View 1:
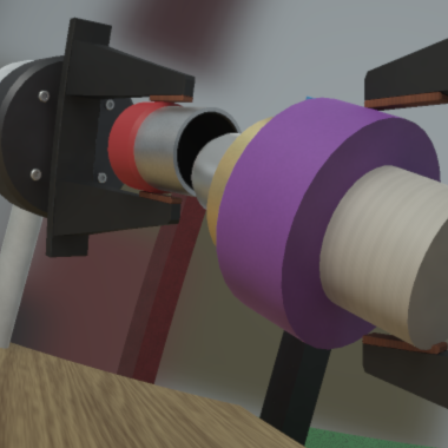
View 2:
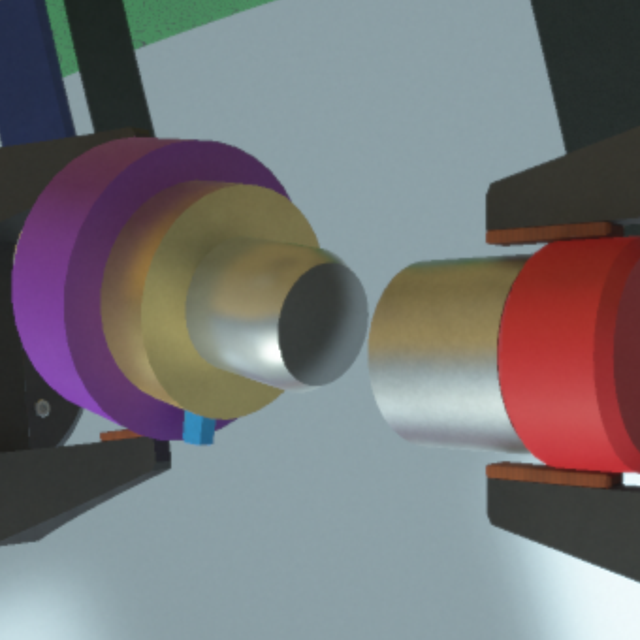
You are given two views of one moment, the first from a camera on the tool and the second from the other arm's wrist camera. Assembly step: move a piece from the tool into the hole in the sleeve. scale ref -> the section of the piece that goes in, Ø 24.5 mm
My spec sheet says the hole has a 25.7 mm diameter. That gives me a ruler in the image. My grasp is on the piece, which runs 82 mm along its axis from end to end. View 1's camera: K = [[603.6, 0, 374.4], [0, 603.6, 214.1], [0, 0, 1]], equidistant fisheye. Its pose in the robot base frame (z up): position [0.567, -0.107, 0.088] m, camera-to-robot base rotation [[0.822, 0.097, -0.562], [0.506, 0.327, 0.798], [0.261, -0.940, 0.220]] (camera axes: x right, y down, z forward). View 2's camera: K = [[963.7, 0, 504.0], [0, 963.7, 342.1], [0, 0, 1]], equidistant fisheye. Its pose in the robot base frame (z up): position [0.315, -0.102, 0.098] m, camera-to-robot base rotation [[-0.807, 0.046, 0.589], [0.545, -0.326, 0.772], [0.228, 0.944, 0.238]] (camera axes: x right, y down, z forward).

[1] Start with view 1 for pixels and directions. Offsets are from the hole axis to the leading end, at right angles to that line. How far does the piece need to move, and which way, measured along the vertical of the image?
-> 4.9 mm toward the top
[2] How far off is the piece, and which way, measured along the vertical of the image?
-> 4.9 mm toward the bottom
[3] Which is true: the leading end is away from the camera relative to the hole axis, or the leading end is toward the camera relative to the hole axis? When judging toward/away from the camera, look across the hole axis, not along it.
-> toward
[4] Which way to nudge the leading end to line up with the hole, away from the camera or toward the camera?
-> away
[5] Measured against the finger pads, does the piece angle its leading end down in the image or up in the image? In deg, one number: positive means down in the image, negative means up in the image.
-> -18
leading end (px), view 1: (220,170)
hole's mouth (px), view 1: (210,153)
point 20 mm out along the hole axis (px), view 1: (251,157)
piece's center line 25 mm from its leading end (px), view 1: (276,195)
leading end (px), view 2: (324,324)
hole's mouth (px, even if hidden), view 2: (431,353)
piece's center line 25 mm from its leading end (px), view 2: (231,301)
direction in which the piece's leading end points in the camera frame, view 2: [0.80, 0.18, -0.57]
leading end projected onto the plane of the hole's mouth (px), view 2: (396,323)
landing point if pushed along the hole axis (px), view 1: (188,165)
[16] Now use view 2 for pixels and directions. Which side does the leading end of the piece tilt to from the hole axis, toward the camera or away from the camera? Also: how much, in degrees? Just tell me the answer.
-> 0 degrees
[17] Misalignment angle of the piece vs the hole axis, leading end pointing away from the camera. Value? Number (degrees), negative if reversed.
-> 0
